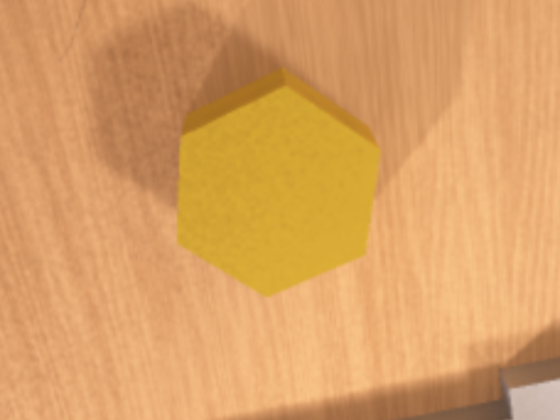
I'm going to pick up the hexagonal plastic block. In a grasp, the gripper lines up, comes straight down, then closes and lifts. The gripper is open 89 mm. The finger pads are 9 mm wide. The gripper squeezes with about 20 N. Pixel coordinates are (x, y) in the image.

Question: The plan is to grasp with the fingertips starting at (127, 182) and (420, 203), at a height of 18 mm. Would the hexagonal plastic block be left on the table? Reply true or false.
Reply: false
